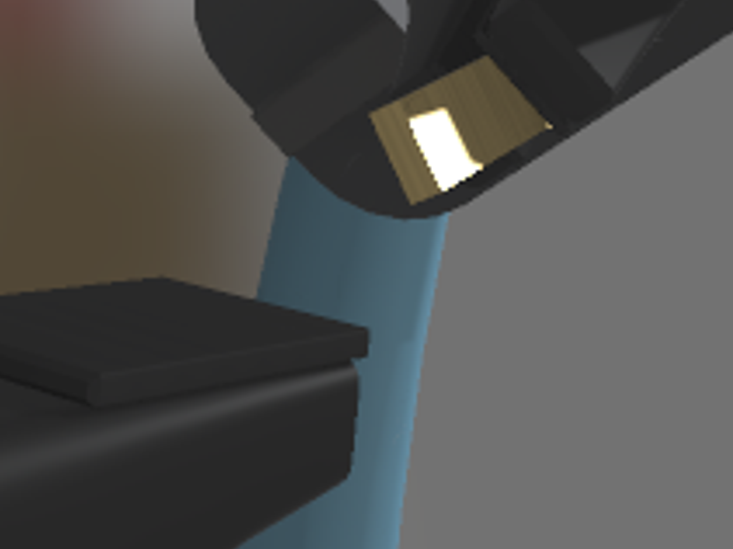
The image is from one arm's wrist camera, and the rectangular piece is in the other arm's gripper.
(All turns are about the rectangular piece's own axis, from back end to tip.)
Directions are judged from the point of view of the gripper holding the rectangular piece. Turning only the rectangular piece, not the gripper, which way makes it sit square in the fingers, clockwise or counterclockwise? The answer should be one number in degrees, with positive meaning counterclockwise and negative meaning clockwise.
-9
